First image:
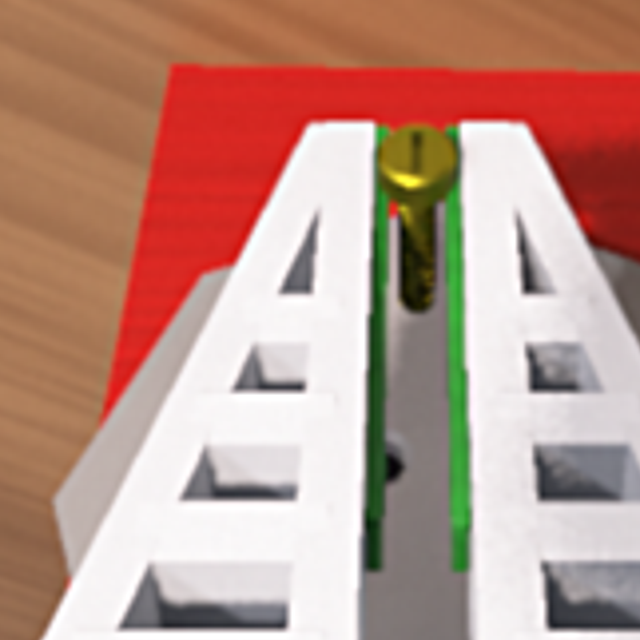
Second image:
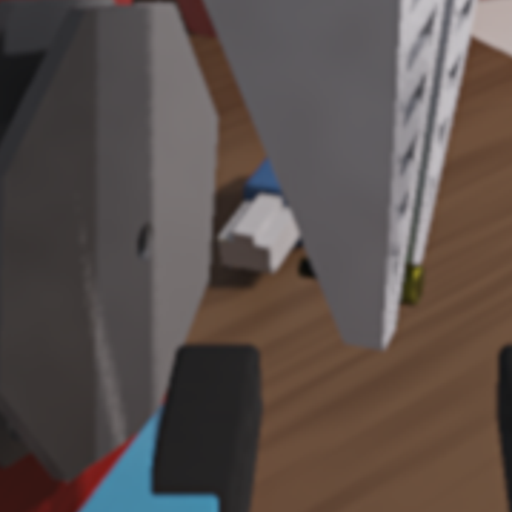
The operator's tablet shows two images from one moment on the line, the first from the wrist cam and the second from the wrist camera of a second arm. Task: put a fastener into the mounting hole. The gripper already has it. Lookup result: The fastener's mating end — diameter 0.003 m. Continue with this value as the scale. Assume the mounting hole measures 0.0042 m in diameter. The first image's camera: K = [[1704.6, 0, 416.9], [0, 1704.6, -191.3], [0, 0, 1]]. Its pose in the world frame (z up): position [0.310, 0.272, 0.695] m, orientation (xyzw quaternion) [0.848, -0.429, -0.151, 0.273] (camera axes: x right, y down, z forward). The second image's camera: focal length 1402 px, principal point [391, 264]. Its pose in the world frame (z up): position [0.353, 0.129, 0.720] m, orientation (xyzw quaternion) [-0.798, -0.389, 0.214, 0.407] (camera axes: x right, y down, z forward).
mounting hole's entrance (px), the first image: [382, 457]
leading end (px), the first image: [416, 299]
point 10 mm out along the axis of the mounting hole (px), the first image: [380, 387]
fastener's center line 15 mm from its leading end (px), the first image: [417, 166]
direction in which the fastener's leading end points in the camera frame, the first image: [0.00, 0.81, 0.59]
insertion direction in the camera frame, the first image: [0.00, 0.81, 0.59]
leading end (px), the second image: [301, 266]
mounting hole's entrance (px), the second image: [145, 241]
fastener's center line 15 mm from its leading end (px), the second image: [408, 283]
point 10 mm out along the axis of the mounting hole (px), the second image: [211, 252]
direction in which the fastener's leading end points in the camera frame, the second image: [-0.96, -0.15, 0.25]
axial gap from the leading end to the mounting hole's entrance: 24.7 mm
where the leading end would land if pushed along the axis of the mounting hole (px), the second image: [134, 240]
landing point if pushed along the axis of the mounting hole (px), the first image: [417, 482]
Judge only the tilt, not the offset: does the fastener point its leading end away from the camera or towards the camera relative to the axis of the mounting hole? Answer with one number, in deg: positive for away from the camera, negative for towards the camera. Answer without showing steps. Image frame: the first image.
0
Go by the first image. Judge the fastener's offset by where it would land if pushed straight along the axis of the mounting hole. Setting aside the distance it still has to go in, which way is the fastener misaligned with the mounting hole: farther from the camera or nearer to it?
Nearer
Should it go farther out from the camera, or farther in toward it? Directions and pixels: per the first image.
Farther out from the camera, 2.5 mm.
